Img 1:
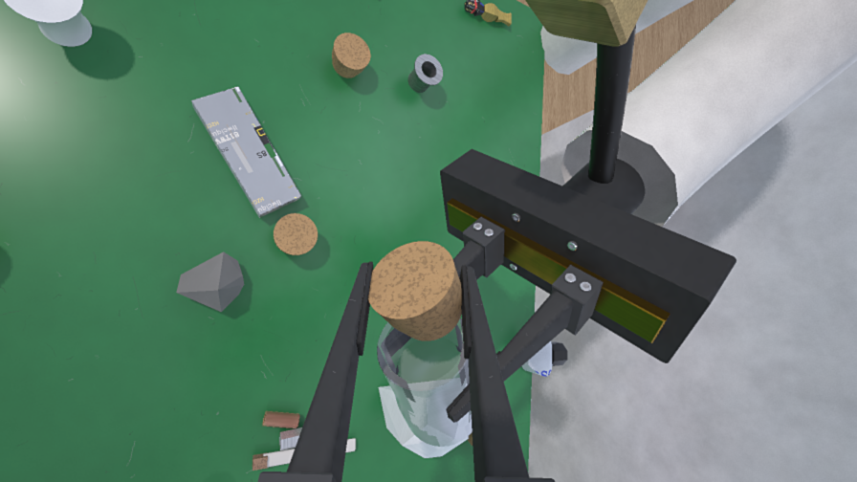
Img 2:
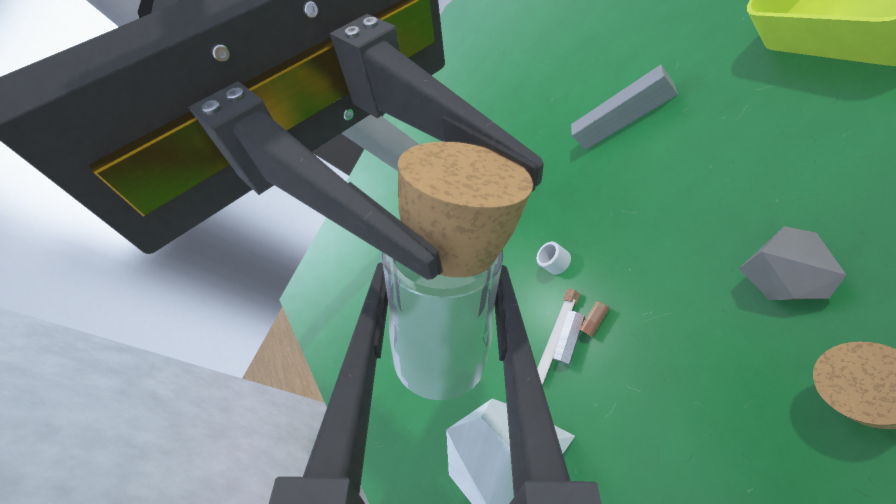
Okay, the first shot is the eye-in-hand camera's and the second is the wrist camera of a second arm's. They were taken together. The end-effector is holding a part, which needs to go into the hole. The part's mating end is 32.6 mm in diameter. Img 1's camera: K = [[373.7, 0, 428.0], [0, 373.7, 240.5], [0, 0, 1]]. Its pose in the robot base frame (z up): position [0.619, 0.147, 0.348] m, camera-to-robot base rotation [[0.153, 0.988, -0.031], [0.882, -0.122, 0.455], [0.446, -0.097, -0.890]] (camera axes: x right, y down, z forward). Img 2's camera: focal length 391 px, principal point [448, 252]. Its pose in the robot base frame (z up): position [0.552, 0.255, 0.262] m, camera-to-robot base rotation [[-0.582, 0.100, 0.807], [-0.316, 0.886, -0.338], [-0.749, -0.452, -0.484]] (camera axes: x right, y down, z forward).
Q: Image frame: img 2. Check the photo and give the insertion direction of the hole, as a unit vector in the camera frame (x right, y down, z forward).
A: [-0.03, 0.69, 0.73]

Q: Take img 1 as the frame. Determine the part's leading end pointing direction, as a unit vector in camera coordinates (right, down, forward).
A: [0.33, 0.64, 0.70]

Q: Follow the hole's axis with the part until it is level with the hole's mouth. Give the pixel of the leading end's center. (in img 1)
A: [434, 324]

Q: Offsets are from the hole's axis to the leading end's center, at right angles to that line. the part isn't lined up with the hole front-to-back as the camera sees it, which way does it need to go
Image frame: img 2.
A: back, away from the camera

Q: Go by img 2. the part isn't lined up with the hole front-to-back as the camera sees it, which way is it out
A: forward, toward the camera

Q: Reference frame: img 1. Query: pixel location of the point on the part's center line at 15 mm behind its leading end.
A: [418, 291]

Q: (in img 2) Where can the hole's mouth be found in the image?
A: [442, 248]

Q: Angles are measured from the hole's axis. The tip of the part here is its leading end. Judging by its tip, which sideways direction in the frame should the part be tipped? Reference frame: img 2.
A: Right

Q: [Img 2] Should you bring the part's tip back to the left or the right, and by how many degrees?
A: The right, 7.1°

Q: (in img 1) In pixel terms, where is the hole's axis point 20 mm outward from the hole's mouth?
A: [415, 318]

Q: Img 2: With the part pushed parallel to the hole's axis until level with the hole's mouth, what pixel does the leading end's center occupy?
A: [449, 270]

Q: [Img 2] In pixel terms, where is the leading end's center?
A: [450, 246]

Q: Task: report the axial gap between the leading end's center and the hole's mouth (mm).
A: 10.8

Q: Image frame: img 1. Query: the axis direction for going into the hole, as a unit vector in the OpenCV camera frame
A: [0.14, 0.68, 0.72]

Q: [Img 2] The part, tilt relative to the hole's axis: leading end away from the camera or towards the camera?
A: towards

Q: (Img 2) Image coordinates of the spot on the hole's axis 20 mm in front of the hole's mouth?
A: [443, 201]

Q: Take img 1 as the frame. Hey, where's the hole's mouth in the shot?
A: [422, 343]

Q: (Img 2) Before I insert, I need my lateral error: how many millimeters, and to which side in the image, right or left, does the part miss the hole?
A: 2.5 mm, right

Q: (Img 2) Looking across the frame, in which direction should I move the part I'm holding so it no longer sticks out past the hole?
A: To the left.

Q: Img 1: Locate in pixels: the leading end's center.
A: [431, 311]
